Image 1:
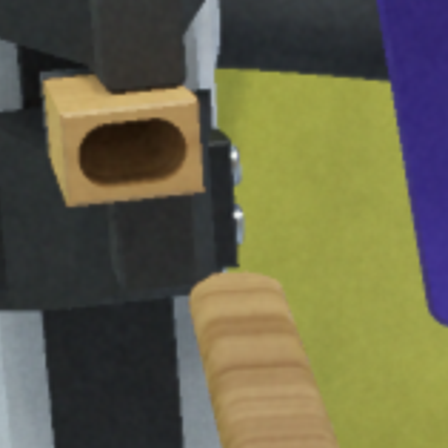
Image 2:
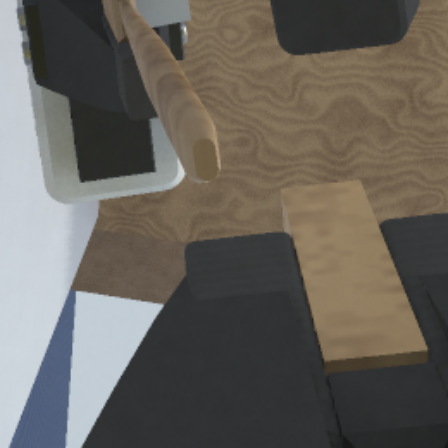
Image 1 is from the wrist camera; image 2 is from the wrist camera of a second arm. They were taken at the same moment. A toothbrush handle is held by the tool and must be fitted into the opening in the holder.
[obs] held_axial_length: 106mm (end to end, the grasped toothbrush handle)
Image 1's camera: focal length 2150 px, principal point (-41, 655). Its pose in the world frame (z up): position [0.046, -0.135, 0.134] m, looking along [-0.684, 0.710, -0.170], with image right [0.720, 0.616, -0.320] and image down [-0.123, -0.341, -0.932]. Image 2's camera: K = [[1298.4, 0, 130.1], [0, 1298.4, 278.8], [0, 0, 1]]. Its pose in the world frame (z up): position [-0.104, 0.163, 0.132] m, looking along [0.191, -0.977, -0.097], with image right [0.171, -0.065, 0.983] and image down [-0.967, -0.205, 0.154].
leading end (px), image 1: (232, 286)
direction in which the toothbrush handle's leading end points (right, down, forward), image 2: [0.11, 0.39, -0.91]

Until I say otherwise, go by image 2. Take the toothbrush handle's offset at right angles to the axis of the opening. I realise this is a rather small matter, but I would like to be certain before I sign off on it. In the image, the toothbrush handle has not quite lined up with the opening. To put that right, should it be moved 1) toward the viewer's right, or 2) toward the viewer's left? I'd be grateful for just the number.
1

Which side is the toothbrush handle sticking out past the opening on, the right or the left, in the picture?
left
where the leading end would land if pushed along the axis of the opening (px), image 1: (223, 273)
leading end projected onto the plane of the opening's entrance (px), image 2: (208, 184)
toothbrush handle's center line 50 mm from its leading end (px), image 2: (147, 52)
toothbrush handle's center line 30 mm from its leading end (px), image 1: (267, 406)

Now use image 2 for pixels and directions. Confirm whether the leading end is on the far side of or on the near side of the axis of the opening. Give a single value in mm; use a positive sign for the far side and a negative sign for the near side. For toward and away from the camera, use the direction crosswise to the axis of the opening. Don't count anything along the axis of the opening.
-8.7

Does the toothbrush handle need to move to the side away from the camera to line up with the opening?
Yes
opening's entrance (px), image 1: (132, 153)
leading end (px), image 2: (205, 159)
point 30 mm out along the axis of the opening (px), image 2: (293, 137)

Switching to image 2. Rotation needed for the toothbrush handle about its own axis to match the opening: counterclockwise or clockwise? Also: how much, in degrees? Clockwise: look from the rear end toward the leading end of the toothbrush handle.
counterclockwise, 2°
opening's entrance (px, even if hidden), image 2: (323, 236)

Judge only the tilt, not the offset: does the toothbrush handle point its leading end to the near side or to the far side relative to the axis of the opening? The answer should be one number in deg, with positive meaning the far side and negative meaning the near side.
-2
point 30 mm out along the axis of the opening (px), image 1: (163, 198)
